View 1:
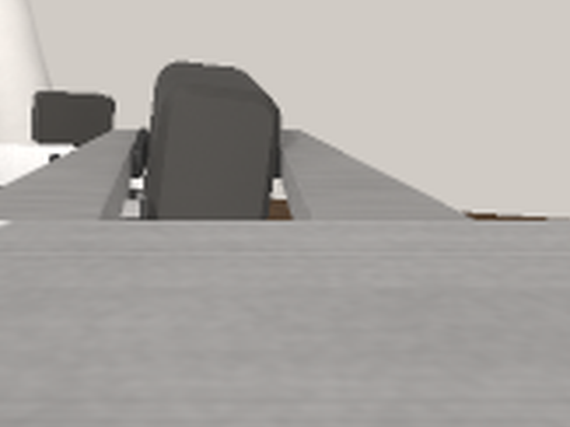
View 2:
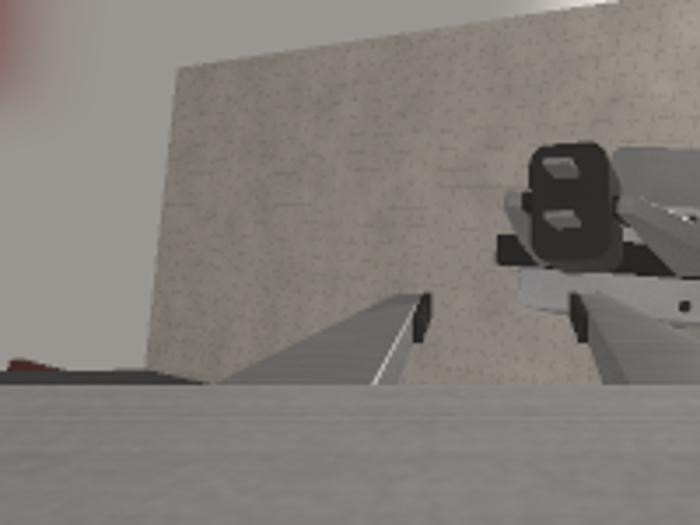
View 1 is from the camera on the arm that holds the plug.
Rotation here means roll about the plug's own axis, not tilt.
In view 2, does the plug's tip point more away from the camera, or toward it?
Toward
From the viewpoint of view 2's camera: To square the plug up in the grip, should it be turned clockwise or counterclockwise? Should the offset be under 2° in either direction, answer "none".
Clockwise
